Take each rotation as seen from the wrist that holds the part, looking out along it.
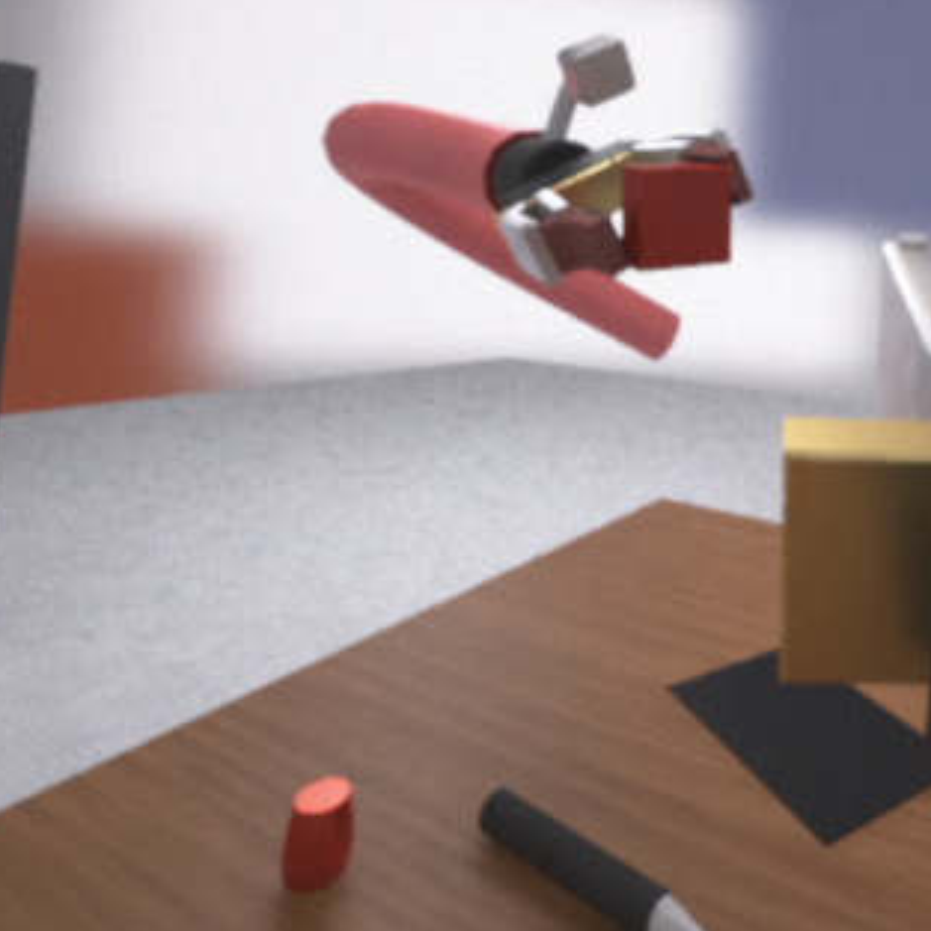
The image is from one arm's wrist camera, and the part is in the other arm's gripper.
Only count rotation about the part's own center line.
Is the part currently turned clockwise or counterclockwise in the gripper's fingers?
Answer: Counterclockwise
